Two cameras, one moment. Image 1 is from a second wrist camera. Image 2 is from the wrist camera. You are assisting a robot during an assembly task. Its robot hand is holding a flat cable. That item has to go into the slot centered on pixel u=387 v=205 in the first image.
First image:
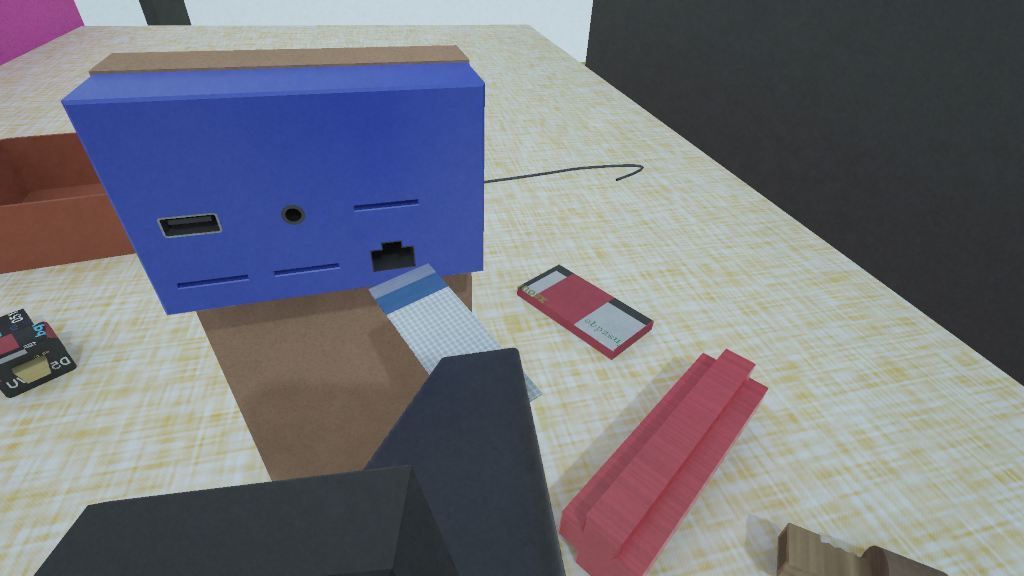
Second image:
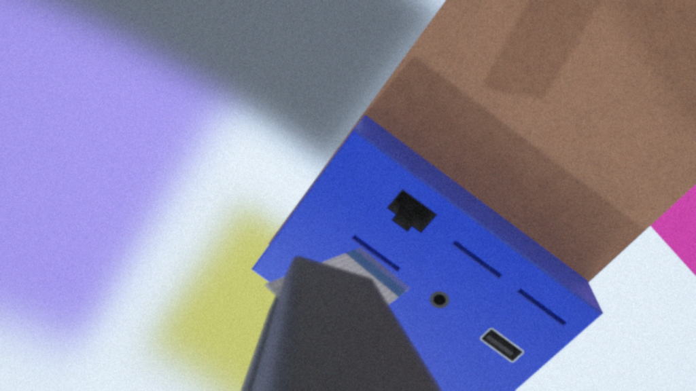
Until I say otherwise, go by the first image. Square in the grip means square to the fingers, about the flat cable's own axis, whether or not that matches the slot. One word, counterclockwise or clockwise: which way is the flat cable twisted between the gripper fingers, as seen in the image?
clockwise
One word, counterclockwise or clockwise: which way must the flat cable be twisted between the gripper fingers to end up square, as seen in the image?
counterclockwise
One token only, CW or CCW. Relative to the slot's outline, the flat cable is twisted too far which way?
CCW
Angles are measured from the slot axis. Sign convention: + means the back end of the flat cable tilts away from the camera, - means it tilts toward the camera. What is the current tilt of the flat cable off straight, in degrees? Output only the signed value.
+7
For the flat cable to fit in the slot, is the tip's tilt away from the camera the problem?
No
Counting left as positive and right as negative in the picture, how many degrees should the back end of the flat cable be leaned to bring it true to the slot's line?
19°
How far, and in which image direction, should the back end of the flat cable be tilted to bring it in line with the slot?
19° to the left
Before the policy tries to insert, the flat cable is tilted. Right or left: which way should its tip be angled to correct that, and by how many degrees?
Right, 19 degrees
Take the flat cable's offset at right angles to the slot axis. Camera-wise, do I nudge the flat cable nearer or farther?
nearer
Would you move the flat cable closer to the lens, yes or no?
Yes
